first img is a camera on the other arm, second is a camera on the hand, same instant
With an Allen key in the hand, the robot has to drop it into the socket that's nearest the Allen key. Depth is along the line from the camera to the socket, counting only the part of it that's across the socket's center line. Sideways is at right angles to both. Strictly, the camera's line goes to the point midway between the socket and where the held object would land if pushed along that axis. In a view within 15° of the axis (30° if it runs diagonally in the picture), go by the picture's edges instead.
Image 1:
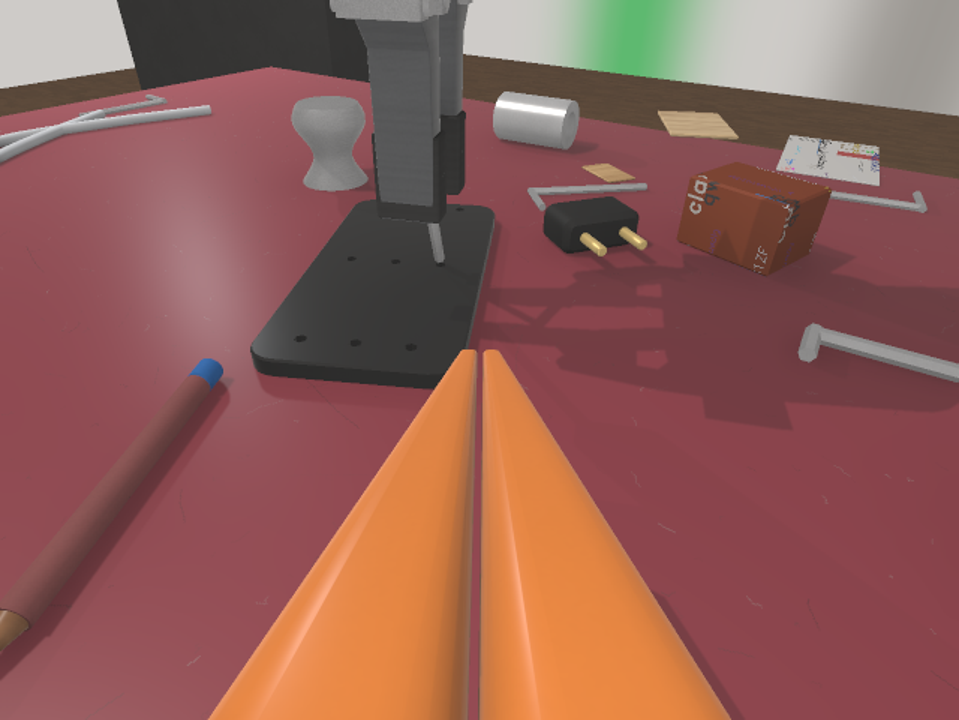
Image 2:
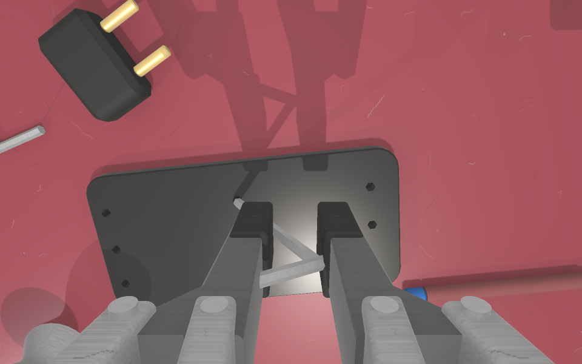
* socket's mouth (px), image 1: (440, 264)
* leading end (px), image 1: (439, 259)
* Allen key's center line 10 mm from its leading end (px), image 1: (436, 243)
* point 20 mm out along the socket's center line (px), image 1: (439, 215)
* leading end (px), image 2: (237, 202)
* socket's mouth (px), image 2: (236, 200)
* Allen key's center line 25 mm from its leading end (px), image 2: (261, 220)
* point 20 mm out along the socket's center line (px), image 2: (228, 217)
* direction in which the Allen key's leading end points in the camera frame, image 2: [-0.48, -0.21, 0.85]
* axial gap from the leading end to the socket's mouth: 2.6 mm
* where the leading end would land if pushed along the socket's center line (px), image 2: (238, 200)
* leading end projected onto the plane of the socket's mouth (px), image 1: (439, 265)

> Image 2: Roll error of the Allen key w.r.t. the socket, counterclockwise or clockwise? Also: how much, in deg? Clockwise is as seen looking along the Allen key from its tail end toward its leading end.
Hard to tell from this view: probably between 13 degrees clockwise and 15 degrees counterclockwise. A closer look or another angle would help.

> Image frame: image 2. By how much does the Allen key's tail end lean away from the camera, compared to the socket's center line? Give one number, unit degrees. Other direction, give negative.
-15

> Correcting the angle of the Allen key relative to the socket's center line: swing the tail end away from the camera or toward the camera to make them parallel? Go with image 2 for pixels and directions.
away

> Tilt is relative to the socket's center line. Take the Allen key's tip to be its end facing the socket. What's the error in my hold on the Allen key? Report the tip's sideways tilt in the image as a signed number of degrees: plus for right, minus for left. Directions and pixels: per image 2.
-25°

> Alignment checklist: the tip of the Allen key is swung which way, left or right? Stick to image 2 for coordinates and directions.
left

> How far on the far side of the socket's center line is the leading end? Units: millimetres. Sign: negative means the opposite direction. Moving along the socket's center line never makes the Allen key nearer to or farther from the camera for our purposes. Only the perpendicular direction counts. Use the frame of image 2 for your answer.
-0.3
